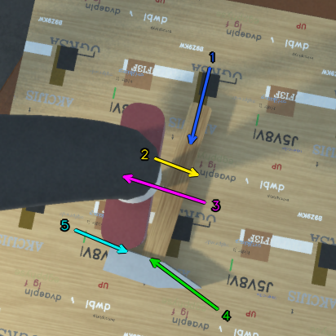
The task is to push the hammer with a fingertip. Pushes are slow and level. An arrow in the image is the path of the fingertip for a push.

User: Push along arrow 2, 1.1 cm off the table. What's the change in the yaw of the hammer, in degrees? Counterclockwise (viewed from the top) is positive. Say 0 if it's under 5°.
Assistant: -19
